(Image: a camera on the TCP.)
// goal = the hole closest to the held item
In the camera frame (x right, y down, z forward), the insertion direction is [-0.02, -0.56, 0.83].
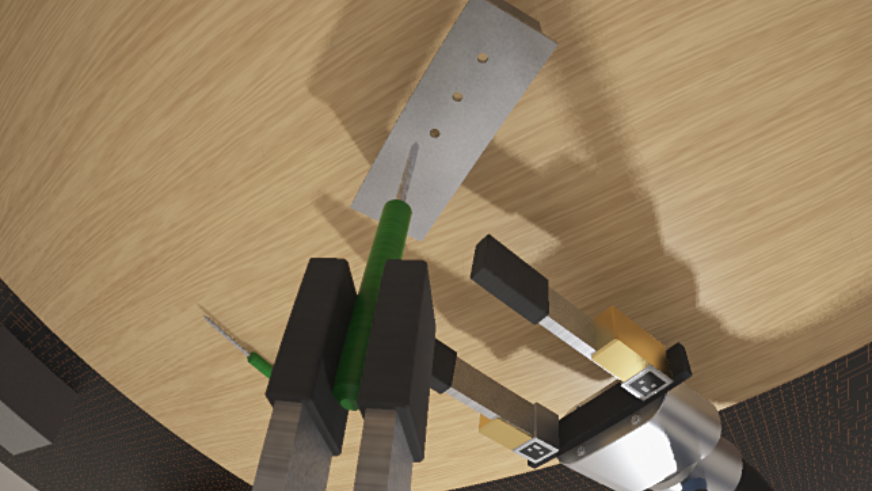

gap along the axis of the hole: 5.4 mm
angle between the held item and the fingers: 4 degrees

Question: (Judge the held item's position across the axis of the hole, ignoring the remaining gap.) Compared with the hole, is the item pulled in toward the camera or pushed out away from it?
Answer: Pushed out

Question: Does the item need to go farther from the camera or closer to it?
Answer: Closer to the camera, by 1.8 mm.
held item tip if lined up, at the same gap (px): (432, 141)
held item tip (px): (416, 141)
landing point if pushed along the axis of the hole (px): (419, 134)

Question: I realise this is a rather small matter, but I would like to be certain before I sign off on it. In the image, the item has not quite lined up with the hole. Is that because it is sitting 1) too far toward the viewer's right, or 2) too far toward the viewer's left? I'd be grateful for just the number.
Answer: 2

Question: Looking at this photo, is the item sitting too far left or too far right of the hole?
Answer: It's sitting too far left.
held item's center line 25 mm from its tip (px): (404, 183)
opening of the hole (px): (434, 133)
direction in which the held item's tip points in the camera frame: [-0.02, -0.56, 0.83]
